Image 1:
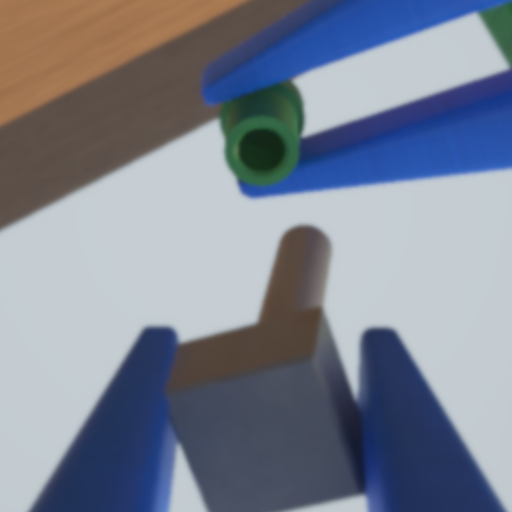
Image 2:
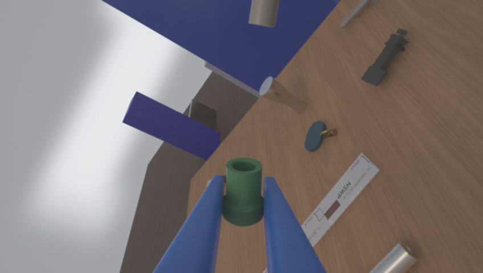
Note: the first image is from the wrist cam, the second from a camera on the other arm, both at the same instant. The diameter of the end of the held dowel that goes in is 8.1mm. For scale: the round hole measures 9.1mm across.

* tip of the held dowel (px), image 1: [305, 250]
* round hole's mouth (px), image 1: [261, 151]
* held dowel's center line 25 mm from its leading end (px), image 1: [289, 323]
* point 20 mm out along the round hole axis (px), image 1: [260, 197]
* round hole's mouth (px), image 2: [244, 165]
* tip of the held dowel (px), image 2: [261, 25]
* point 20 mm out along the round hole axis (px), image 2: [245, 116]
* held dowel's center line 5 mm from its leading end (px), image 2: [264, 8]
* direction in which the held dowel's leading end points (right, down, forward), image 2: [-0.15, 0.94, 0.30]
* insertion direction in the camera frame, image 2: [-0.02, 0.93, 0.37]
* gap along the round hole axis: 53 mm
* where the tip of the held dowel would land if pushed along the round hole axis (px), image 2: [255, 176]
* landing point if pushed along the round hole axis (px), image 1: [298, 118]
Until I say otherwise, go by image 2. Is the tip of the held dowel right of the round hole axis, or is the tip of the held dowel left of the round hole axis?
right
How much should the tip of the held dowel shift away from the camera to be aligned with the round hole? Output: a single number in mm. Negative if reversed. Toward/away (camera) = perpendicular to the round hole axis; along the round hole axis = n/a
9
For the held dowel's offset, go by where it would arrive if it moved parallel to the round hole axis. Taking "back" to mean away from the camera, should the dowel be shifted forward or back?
back
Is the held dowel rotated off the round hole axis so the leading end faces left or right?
left
